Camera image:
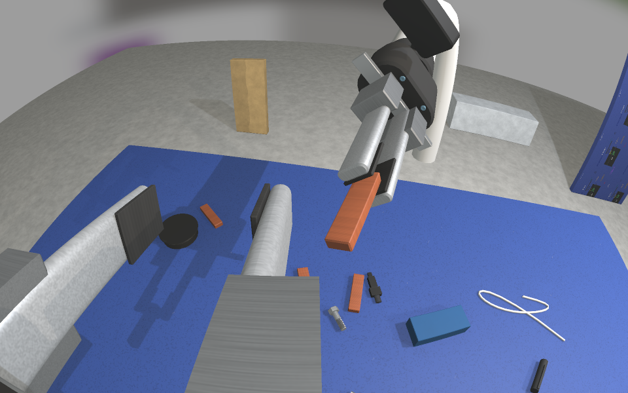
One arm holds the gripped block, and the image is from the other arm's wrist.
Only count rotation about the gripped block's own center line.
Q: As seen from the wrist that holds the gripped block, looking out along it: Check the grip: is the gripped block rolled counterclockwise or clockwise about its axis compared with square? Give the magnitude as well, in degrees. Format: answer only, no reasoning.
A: Counterclockwise, 25°

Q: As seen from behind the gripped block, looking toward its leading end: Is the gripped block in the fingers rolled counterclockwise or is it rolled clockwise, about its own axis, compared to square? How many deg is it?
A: Counterclockwise, 25°

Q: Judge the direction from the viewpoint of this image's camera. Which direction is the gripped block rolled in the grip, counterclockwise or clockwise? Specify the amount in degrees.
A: Clockwise, 25°

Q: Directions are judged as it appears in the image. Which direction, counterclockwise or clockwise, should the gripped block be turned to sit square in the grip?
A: Counterclockwise
